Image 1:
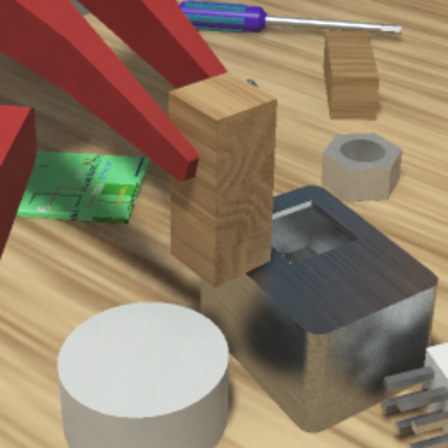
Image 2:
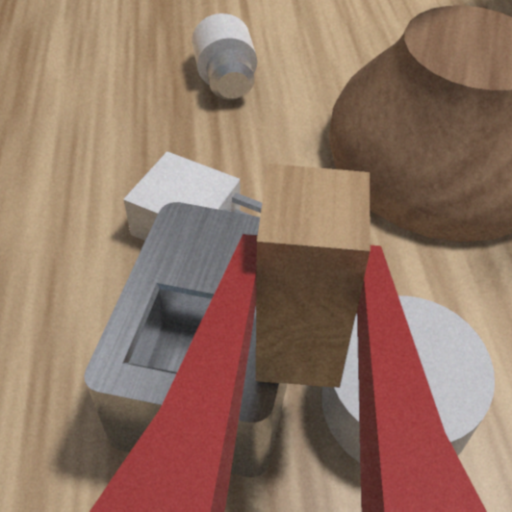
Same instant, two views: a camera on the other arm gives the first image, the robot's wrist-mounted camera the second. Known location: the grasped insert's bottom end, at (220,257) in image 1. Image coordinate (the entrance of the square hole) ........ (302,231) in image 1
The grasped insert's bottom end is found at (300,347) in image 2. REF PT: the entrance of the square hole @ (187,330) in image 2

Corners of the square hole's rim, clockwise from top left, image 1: (250,224), (310,203), (354,237), (292,261)
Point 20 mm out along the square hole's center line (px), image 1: (305,170)
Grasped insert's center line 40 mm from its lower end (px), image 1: (222,126)
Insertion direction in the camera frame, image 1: [-0.04, 0.89, 0.46]
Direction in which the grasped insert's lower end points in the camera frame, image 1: [-0.04, 0.89, 0.46]
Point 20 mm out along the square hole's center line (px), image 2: (180,280)
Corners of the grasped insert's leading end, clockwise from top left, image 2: (264,310), (341,316), (339,387), (255,381)
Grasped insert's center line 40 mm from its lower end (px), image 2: (312,237)
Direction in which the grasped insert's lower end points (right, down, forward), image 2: [-0.08, 0.66, 0.75]
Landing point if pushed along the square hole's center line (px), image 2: (300,350)
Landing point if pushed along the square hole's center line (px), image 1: (220,262)
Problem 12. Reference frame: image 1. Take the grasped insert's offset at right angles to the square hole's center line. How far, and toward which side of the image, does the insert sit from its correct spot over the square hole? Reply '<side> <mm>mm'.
left 22.4mm
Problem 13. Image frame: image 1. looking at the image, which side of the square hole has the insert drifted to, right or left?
left
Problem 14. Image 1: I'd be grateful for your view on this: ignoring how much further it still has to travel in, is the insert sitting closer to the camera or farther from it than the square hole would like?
closer
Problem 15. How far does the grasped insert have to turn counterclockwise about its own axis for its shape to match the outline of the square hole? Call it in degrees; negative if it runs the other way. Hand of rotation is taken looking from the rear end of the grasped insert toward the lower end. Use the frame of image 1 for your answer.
-7.1
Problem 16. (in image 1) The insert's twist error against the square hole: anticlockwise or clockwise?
The twist error is anticlockwise.
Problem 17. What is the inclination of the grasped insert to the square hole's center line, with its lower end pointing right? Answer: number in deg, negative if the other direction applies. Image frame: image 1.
-0.4
